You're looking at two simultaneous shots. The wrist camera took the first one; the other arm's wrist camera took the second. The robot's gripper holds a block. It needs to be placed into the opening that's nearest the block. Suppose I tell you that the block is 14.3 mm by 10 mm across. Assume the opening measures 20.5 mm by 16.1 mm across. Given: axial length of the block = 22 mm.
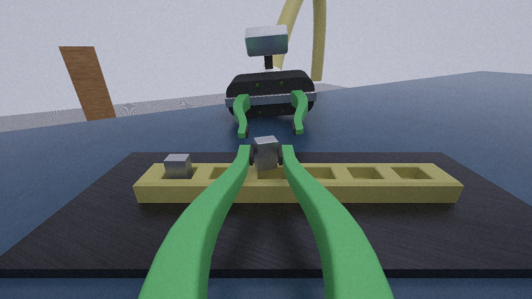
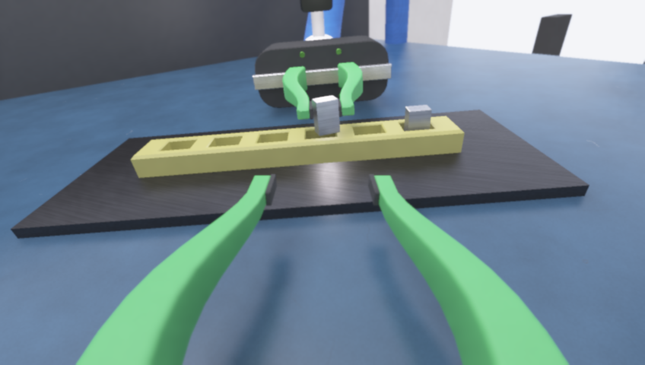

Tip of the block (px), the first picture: (265, 166)
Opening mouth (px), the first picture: (272, 172)
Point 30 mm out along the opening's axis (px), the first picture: (272, 132)
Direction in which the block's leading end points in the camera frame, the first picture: [-0.01, 0.88, 0.48]
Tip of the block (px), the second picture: (327, 132)
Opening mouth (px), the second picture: (320, 133)
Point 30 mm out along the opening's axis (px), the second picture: (316, 88)
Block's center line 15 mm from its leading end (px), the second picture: (325, 109)
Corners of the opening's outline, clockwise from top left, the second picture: (305, 129), (334, 127), (336, 136), (305, 138)
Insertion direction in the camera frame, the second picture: [0.08, 0.85, 0.52]
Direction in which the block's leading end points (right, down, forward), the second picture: [0.09, 0.87, 0.48]
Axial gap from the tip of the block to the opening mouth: 2 mm
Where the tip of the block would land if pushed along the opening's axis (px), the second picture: (327, 134)
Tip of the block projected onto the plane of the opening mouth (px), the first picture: (265, 169)

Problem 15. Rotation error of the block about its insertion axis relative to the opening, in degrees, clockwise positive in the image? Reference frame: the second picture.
-17

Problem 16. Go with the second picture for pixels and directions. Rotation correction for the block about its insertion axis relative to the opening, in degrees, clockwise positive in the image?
+17

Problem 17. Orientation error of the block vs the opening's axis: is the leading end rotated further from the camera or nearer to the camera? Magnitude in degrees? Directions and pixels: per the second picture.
3 deg nearer

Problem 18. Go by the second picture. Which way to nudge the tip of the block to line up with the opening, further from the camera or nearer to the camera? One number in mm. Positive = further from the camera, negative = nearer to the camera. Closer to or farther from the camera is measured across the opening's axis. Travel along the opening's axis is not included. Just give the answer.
+4

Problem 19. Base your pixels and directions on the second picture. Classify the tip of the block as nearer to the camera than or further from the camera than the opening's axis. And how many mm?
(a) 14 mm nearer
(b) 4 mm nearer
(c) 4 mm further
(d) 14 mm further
b
